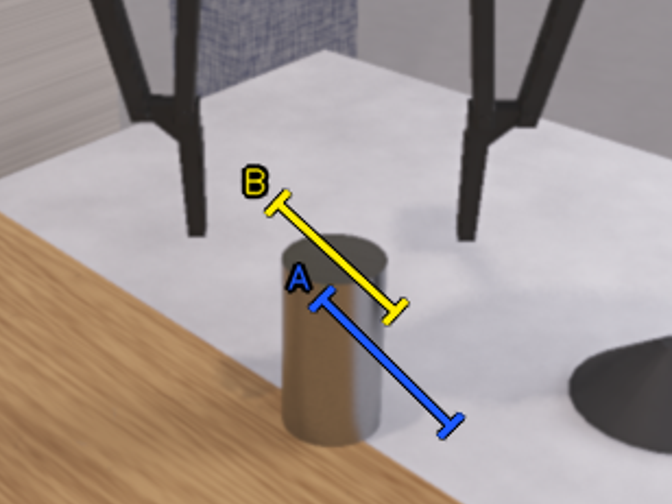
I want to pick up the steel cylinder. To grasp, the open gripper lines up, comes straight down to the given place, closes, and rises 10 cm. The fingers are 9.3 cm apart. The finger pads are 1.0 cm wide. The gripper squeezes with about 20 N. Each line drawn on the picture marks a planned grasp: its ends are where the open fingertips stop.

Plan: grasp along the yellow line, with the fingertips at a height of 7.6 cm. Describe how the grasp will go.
The fingers miss it, and close on air.
